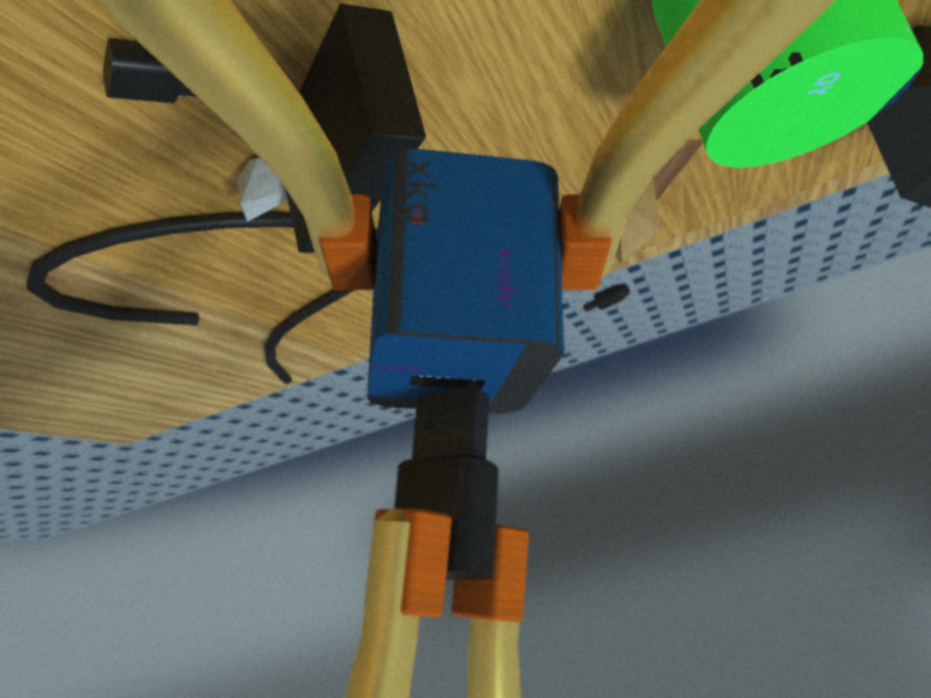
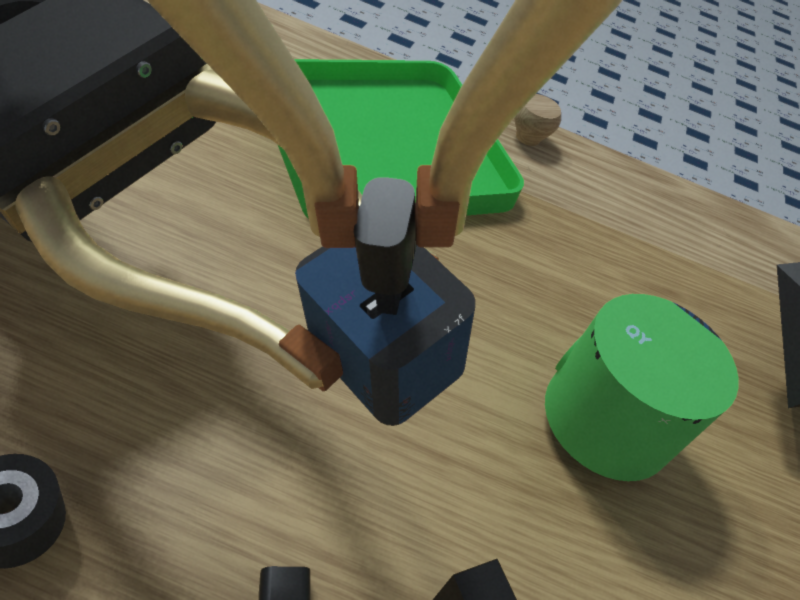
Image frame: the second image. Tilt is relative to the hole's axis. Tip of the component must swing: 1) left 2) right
1

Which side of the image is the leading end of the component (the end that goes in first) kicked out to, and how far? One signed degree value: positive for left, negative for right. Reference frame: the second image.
-2°

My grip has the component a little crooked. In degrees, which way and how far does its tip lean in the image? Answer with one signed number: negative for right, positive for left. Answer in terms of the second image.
-2°

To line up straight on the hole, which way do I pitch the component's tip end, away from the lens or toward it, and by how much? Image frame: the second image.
Toward the lens, 2°

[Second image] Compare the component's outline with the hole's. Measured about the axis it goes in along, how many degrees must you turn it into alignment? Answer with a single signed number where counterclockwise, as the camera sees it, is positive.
-39 degrees

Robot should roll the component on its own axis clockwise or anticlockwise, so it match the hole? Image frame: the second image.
clockwise

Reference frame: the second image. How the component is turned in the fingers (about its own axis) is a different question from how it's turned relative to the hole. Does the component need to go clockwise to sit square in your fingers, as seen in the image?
No

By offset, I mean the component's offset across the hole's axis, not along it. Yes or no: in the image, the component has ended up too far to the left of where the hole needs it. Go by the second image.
No

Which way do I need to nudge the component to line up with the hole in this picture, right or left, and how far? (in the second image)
Left, 1.2 mm
